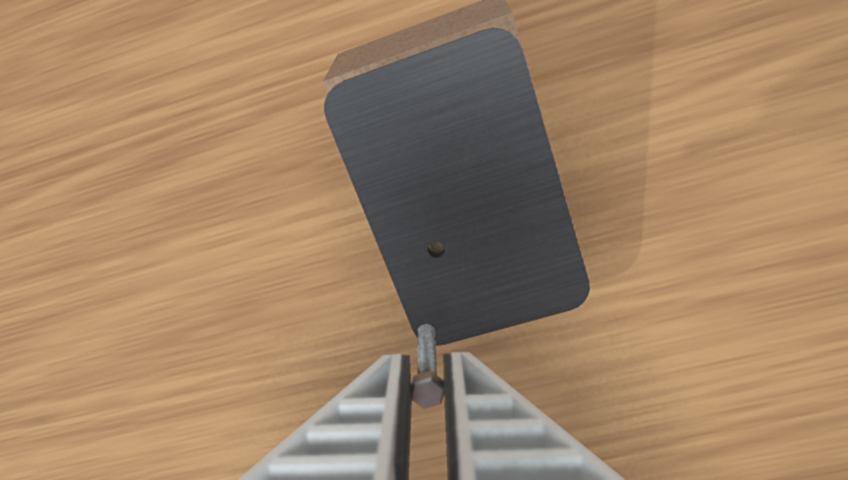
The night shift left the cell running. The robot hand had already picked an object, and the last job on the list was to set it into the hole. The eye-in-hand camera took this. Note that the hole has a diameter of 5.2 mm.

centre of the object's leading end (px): (426,331)
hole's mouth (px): (436,249)
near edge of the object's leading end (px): (427,324)
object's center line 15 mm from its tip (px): (427,365)
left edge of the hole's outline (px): (427,248)
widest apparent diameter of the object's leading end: 17 px
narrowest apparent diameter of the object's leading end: 15 px
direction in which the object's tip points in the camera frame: [-0.01, -0.33, 0.94]
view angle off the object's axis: 27.8°
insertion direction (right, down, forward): [0.06, -0.38, 0.92]
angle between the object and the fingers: 1.0°
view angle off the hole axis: 23.3°
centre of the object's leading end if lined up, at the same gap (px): (426,331)
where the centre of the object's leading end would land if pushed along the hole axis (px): (436,249)
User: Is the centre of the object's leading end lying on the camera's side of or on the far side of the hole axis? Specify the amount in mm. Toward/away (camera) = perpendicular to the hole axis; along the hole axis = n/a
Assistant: 0.0 mm
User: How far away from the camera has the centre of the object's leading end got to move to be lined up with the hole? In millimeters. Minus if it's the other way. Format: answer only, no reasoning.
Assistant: 0.0
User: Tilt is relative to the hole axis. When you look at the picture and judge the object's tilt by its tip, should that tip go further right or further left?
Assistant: The tip should go further right.
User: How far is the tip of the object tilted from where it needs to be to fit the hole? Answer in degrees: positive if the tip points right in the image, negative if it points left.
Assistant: -3.7°
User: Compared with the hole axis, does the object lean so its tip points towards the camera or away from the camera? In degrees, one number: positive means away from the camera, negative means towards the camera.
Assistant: +3.1
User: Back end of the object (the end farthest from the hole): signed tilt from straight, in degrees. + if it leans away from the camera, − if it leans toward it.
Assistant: -3.1°
